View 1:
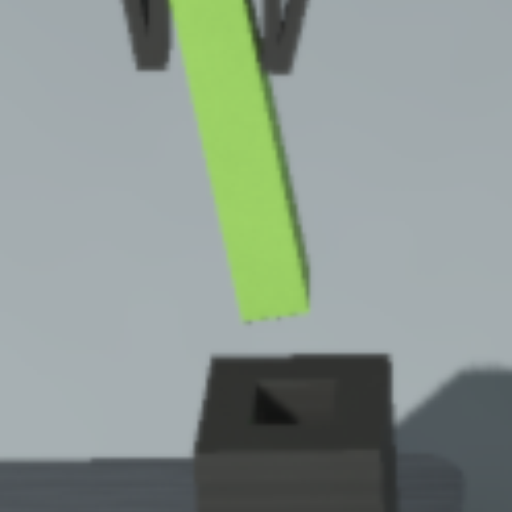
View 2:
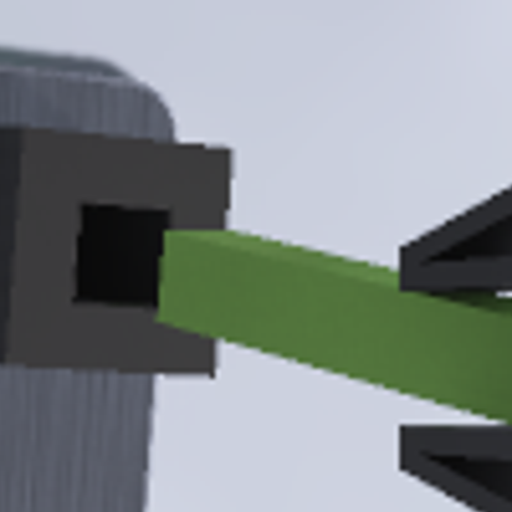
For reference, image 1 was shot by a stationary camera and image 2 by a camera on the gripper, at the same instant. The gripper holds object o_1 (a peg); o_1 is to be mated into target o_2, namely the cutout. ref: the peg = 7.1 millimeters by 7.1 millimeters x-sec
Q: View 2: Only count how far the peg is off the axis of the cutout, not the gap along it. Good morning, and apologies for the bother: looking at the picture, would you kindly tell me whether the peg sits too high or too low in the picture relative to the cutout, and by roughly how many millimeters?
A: Too low, by 1 mm

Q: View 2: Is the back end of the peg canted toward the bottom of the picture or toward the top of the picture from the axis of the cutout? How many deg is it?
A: 5.8° down

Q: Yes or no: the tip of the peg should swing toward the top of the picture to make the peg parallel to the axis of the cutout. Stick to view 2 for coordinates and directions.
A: no

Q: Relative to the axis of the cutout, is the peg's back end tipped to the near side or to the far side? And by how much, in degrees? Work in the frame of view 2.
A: 9.0° to the far side

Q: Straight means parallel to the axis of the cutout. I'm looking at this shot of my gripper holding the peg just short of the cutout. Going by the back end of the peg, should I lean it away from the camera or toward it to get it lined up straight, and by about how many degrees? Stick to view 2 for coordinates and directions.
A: Toward the camera, 9.0°
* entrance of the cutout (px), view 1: (294, 402)
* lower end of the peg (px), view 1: (276, 298)
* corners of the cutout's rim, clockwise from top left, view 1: (259, 382), (334, 381), (329, 421), (252, 422)
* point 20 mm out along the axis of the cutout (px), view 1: (283, 235)
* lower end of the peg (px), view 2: (194, 275)
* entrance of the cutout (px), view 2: (121, 254)
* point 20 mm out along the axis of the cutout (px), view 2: (239, 264)
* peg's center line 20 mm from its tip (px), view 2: (356, 318)
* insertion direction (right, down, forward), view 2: [-0.47, -0.07, 0.88]
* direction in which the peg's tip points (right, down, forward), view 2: [-0.59, -0.18, 0.78]
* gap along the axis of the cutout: 13 mm
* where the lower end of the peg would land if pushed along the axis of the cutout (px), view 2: (122, 268)
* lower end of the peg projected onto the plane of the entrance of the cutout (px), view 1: (283, 403)

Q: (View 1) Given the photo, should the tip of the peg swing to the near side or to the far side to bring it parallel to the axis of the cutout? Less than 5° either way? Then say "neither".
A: near side

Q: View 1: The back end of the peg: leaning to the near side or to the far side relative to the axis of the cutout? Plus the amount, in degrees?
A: 8.2° to the near side
